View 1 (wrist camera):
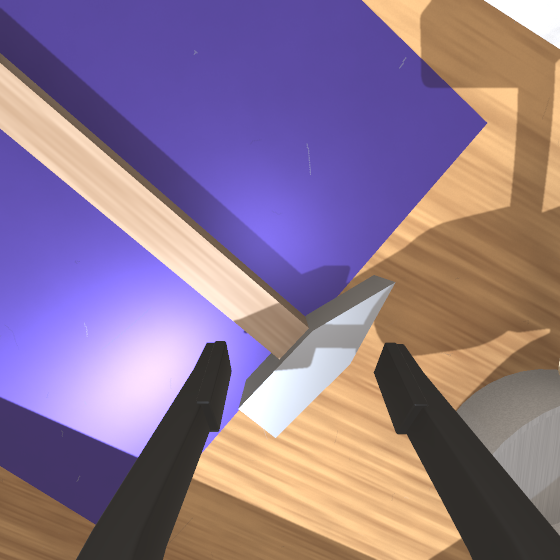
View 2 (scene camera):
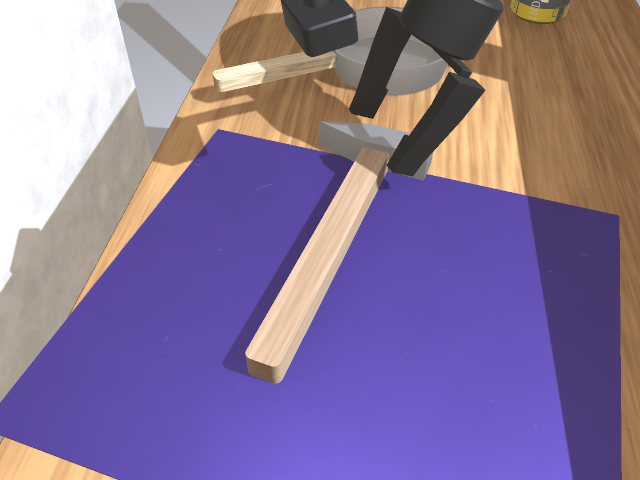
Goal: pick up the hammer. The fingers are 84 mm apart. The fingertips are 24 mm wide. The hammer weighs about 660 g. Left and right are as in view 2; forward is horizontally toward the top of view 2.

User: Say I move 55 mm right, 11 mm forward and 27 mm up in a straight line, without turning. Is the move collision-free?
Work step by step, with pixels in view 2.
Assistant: Path of the gripper's tip: (379, 140) to (440, 110)
Height above the table: 28 mm to 55 mm
Nothing is in the way.
Answer: Yes
